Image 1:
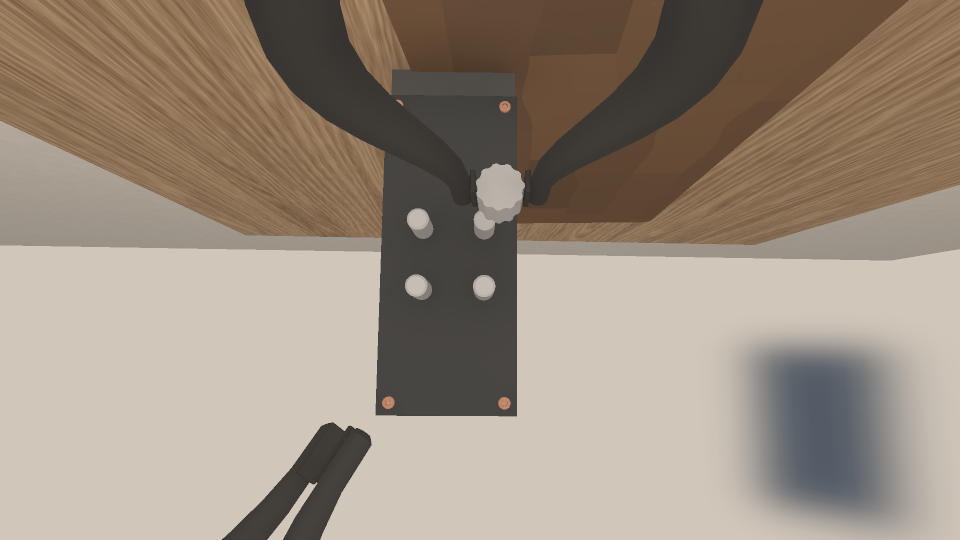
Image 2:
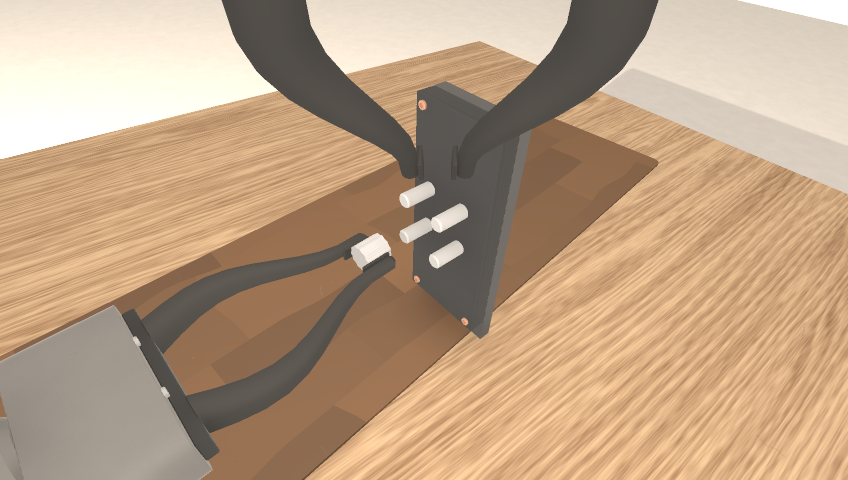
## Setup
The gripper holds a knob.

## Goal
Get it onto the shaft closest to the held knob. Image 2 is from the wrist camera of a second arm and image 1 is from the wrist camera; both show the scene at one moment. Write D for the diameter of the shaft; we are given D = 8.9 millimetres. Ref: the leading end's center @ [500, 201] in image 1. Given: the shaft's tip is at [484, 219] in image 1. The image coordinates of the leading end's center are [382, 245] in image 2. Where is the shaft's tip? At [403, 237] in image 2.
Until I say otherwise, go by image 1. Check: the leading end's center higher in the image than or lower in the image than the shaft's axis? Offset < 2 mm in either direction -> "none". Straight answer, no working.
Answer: higher

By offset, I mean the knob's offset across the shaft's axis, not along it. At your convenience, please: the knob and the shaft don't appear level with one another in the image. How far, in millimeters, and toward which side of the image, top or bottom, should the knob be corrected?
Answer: Toward the bottom, 4 mm

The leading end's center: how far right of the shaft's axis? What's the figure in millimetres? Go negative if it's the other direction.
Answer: 6

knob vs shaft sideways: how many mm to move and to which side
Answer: 6 mm, left
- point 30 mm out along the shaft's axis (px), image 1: [485, 198]
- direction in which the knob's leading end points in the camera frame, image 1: [0.03, 0.16, 0.99]
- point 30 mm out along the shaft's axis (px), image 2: [361, 259]
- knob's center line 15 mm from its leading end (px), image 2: [362, 257]
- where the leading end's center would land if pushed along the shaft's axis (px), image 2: [397, 237]
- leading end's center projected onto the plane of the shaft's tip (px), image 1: [498, 209]
